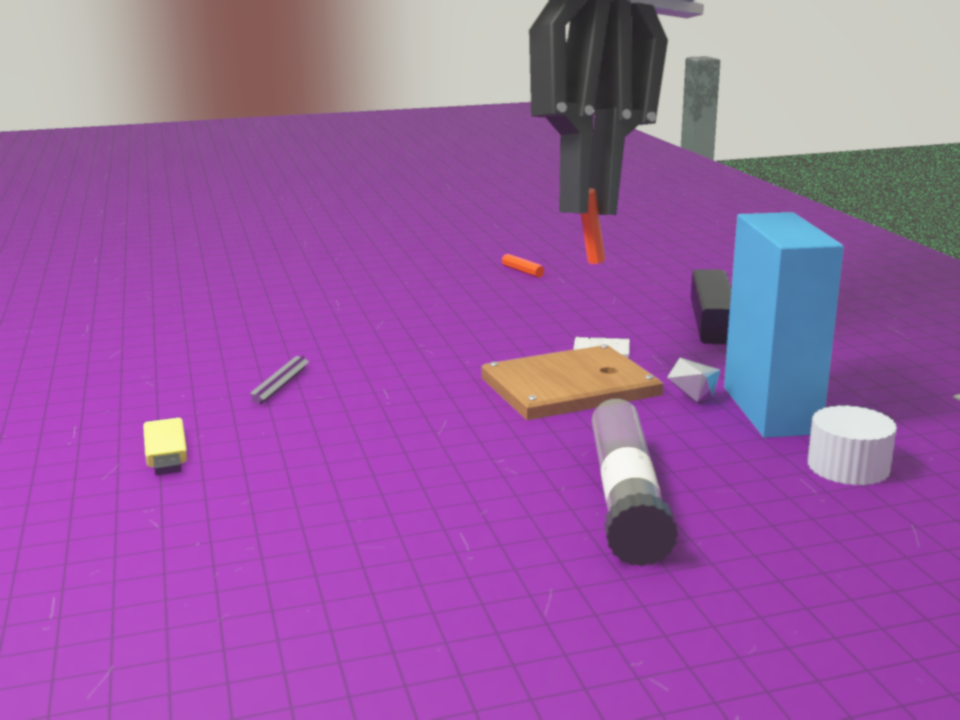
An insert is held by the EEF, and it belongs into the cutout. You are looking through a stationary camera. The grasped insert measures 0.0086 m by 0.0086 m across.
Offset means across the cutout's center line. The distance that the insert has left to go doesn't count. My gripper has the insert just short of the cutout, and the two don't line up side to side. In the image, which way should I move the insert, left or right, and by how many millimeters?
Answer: Right, 8 mm

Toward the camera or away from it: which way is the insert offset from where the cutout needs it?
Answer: Toward

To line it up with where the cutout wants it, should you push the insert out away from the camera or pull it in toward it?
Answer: Push out

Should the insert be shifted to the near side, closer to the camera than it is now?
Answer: No

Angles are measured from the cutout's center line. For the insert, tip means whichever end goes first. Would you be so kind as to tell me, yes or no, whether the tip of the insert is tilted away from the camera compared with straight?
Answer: Yes

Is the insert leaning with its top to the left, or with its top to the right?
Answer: Top to the left

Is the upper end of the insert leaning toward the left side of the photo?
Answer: Yes
